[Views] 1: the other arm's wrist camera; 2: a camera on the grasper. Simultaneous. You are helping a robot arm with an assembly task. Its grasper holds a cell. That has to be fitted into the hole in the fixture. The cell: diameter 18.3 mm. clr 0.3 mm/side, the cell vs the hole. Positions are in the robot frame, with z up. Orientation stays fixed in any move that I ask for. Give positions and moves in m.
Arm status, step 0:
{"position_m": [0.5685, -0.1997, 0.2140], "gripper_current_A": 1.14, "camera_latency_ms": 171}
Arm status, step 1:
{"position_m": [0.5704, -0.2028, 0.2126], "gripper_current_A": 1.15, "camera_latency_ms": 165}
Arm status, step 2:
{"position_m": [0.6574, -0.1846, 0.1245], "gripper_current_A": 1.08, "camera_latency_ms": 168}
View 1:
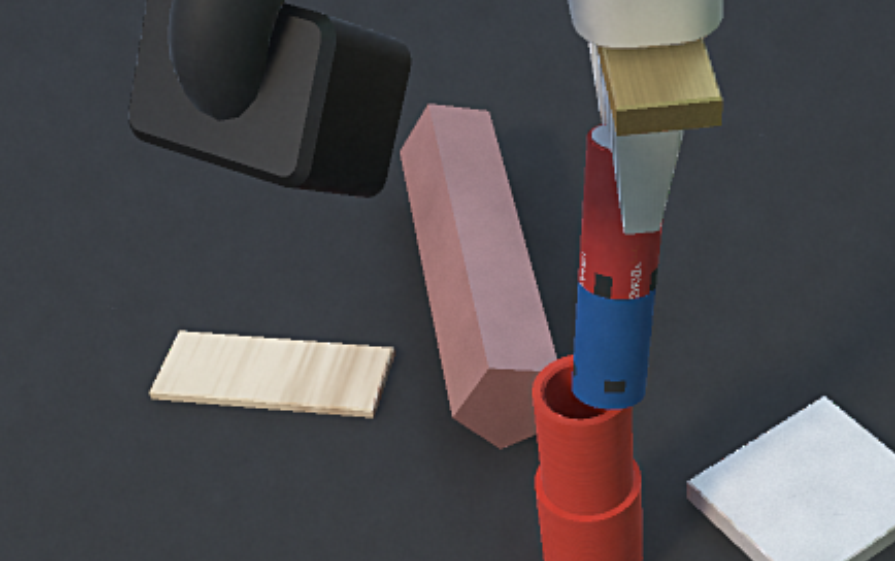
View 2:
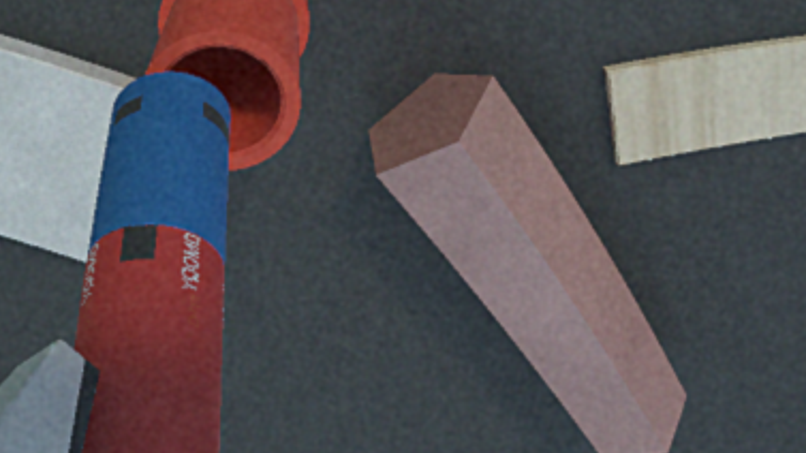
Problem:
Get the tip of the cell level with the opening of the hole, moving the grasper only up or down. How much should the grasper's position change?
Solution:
[0.0000, 0.0000, -0.0023]
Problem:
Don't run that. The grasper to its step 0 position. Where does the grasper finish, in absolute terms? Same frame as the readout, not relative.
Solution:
[0.5685, -0.1997, 0.2140]
